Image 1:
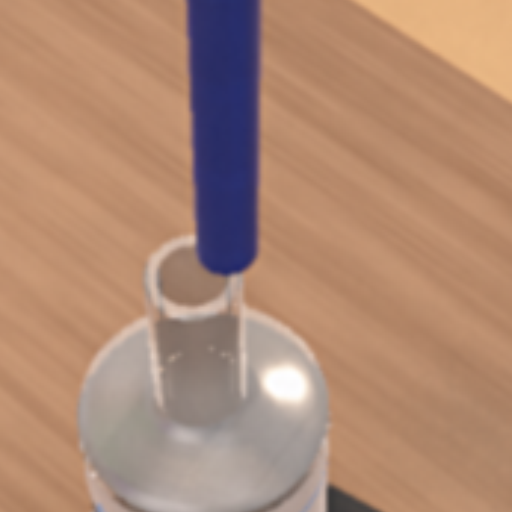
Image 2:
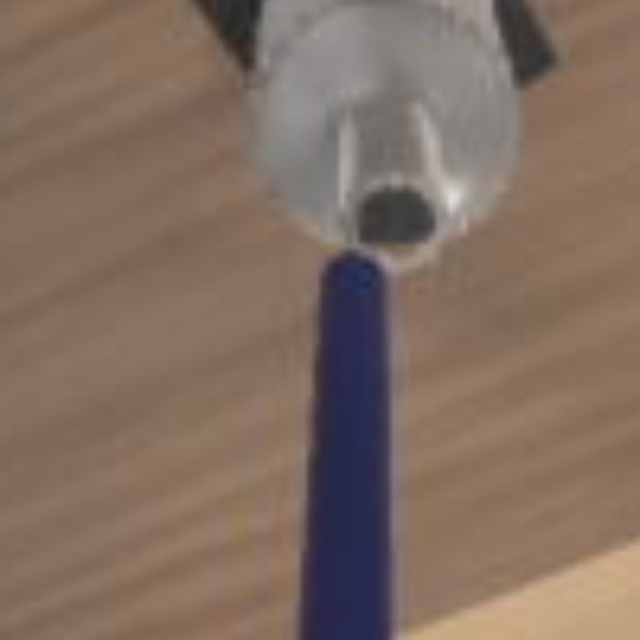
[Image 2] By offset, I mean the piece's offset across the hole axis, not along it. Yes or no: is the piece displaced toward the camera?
No
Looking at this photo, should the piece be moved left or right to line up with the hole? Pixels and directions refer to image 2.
It should be moved right.
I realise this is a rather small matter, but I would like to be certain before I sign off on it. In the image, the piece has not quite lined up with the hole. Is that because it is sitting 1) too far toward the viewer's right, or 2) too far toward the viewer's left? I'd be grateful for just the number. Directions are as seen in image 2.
2
